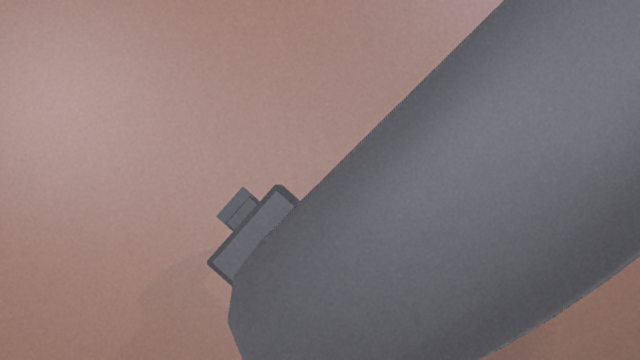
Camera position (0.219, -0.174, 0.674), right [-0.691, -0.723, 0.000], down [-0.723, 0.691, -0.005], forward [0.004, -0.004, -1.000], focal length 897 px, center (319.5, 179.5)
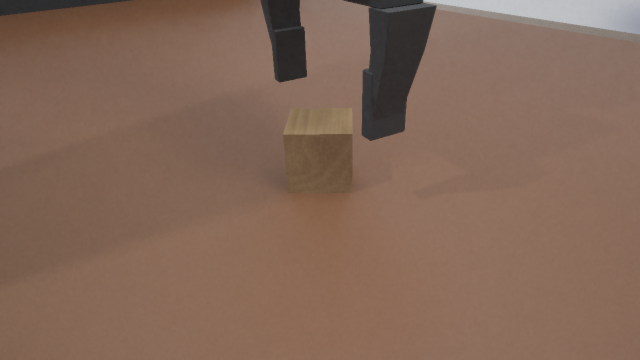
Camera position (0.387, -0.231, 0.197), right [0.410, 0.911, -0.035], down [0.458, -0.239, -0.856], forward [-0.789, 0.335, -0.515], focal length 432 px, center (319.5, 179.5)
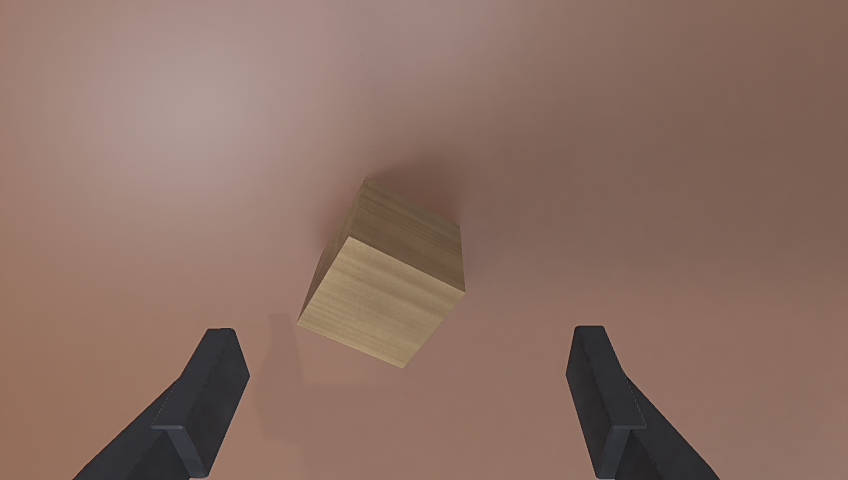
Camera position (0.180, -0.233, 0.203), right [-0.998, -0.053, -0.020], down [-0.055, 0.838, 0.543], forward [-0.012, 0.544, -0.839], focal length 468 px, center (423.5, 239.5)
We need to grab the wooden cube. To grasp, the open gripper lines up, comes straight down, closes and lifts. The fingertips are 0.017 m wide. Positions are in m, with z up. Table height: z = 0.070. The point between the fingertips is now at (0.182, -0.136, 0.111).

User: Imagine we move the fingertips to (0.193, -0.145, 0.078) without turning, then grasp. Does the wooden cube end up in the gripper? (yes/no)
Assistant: yes

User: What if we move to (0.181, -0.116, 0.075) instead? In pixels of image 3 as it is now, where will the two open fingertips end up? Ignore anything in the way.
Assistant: (290, 318) and (538, 316)

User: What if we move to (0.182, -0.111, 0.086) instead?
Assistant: (278, 349) and (536, 347)

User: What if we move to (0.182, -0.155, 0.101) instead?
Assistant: (245, 279) and (576, 276)

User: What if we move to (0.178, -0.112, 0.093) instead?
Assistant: (286, 363) and (554, 362)

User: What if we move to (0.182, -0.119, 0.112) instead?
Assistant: (251, 394) and (557, 393)

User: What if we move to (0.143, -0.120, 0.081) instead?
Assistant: (389, 328) and (648, 326)

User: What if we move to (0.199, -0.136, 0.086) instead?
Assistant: (219, 293) and (500, 290)
